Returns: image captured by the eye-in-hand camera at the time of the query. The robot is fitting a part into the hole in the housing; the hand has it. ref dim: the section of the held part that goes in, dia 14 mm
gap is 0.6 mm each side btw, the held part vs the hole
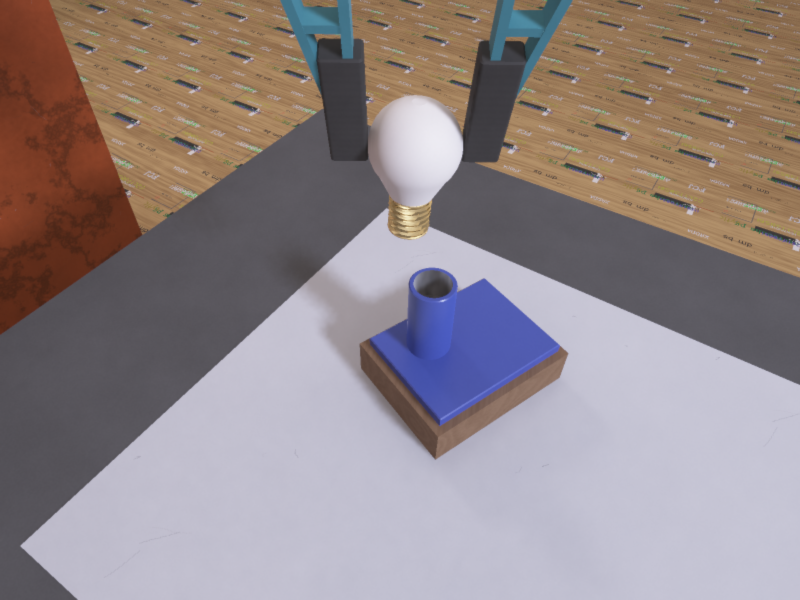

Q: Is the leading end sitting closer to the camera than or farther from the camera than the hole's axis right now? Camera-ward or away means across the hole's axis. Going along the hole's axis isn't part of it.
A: Closer
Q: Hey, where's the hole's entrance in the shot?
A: (433, 283)
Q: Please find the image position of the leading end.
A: (408, 227)
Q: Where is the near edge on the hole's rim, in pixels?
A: (432, 298)
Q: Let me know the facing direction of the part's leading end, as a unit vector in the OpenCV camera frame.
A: [-0.06, 0.69, 0.73]
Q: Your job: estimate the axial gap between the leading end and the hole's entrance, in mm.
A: 35 mm
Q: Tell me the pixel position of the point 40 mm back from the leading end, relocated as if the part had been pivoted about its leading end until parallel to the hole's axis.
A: (411, 117)
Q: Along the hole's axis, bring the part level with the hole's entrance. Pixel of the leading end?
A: (405, 299)
